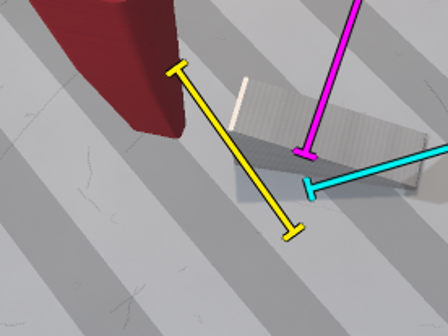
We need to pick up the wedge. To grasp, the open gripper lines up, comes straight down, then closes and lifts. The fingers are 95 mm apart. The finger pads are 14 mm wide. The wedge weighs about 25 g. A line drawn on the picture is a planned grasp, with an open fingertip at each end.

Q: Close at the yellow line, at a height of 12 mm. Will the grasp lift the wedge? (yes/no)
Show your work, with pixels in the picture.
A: Open fingertips: [176, 68] and [293, 232]
Way in: clear.
The fingers overlap it by 12 mm from their tips.
They meet a corner or a slope.
That's too steep for friction to hold.
Answer: no
